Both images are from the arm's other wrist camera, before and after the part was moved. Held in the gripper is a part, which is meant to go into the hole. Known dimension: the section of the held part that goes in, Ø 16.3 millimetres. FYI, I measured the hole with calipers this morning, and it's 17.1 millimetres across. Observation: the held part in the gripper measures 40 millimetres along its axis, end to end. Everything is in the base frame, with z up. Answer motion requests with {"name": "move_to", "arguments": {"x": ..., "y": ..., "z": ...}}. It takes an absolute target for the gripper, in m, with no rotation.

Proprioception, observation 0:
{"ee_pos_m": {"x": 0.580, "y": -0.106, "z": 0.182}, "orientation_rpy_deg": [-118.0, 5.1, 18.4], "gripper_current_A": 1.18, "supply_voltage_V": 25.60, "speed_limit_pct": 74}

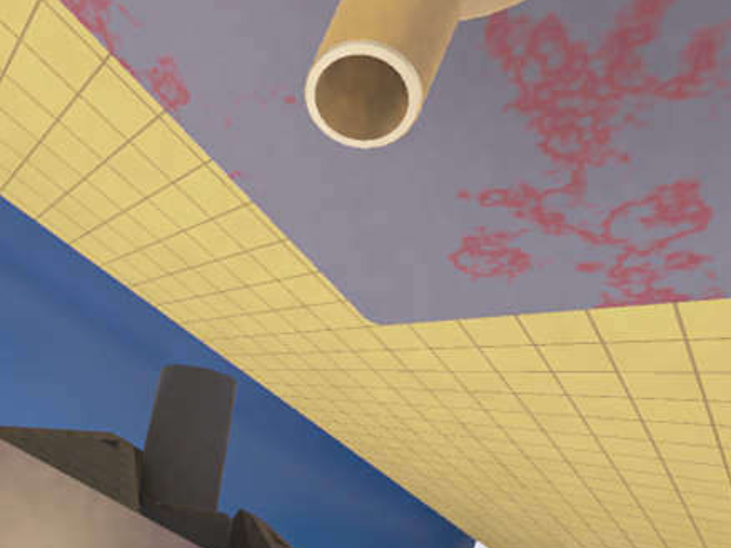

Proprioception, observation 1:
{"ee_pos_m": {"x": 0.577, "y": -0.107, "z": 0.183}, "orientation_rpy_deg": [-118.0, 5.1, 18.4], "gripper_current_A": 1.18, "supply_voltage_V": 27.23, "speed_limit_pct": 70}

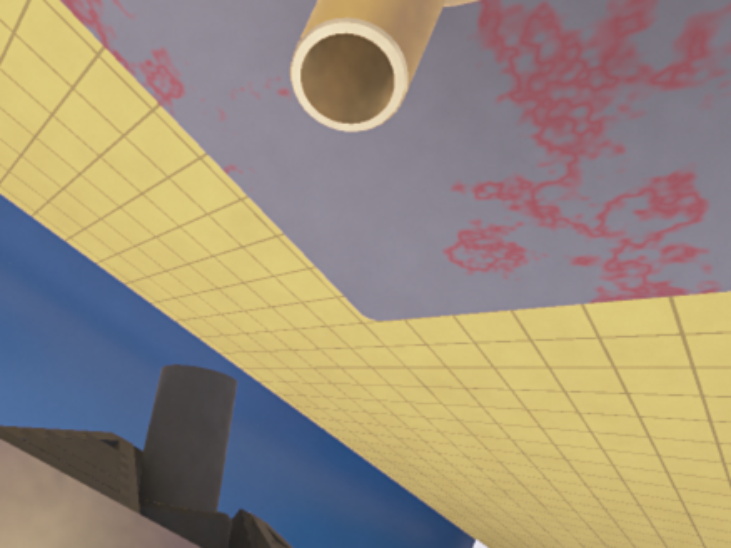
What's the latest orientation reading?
[-118.0, 5.1, 18.4]

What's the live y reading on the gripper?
-0.107 m

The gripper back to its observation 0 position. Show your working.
Now at {"x": 0.577, "y": -0.107, "z": 0.183}
Move by {"x": 0.003, "y": 0.001, "z": -0.001}
x: 0.577 + 0.003 = 0.580
y: -0.107 + 0.001 = -0.106
z: 0.183 - 0.001 = 0.182
Answer: {"name": "move_to", "arguments": {"x": 0.580, "y": -0.106, "z": 0.182}}
